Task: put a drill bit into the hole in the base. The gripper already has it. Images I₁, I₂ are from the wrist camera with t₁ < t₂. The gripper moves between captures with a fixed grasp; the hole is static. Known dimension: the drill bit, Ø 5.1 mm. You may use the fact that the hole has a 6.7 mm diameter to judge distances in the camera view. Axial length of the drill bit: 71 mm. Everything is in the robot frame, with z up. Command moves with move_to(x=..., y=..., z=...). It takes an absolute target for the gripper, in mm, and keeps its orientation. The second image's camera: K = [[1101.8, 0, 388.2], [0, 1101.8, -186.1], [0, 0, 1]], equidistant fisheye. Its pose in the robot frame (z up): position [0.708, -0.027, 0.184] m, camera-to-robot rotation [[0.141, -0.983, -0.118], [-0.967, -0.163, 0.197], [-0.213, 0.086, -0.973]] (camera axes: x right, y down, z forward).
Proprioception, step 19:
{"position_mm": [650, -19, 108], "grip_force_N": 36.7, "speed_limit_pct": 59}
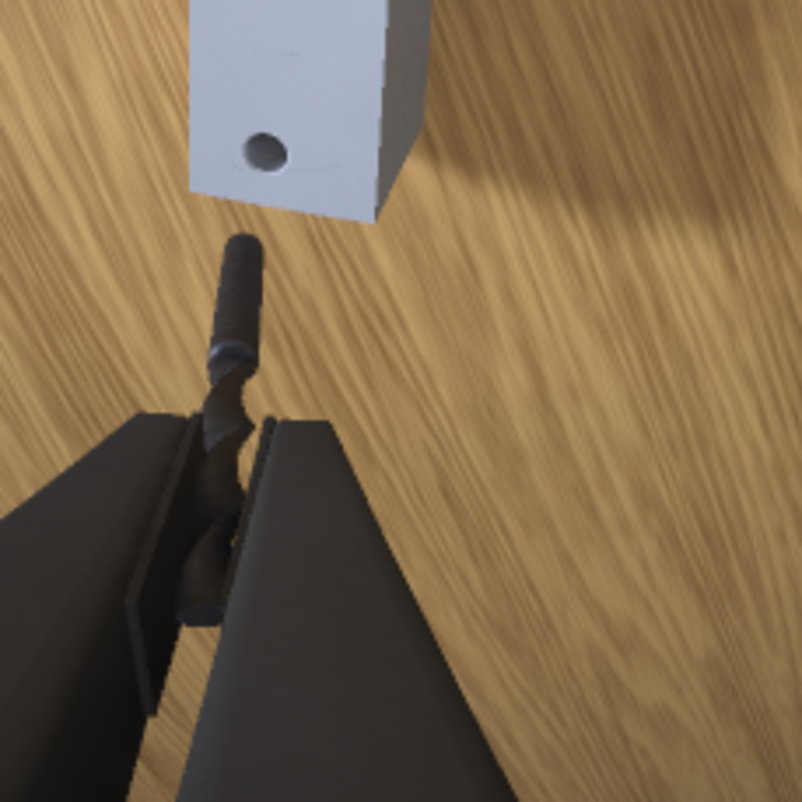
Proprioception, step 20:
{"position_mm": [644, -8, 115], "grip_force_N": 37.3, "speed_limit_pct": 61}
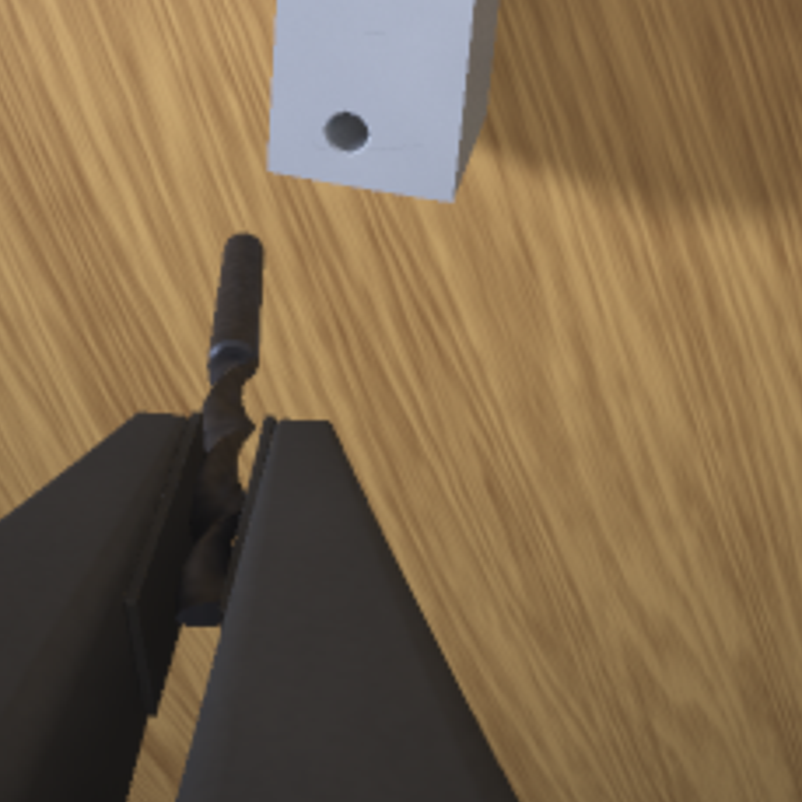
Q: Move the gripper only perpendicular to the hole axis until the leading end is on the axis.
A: move_to(x=644, y=-11, z=115)
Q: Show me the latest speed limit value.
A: 61%
